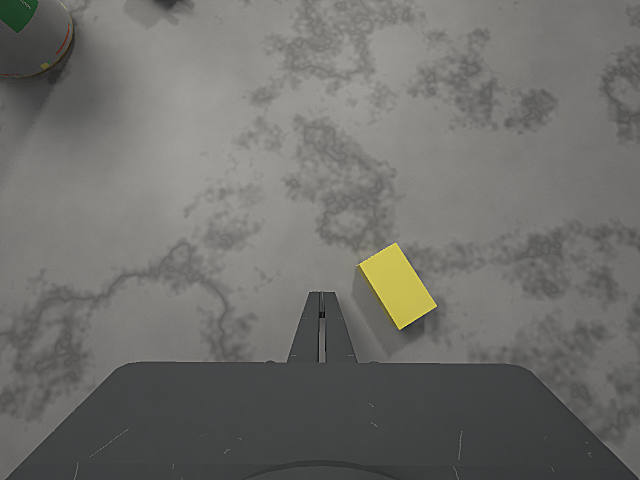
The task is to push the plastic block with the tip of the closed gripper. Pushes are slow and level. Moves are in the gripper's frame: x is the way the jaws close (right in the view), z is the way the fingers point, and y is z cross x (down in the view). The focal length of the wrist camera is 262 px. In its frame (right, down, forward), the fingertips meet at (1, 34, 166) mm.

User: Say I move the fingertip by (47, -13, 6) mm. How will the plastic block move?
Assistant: It slides, and turns clockwise by about 35° (seen from above).
